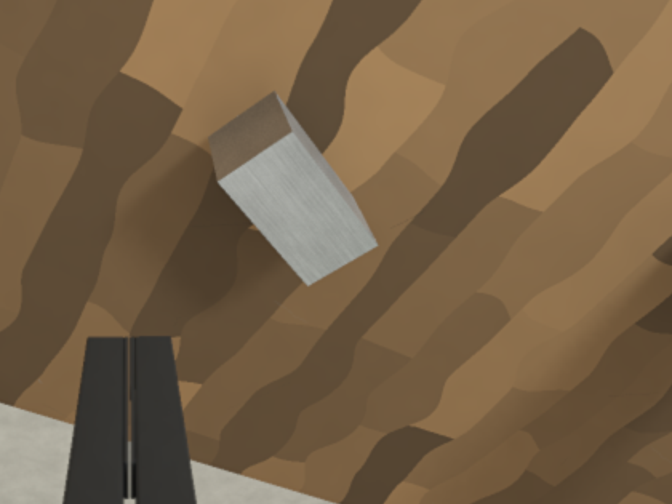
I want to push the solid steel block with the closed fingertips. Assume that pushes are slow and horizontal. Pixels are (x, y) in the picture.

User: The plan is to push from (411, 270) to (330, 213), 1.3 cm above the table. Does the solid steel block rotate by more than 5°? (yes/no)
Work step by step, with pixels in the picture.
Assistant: In the picture, it goes mostly left.
The center of mass is at (291, 189). Projected to the push's height, it's at (289, 184).
The push's line passes through the center of mass.
Pushing left, through the center of mass, slides it with almost no turn.
Answer: no
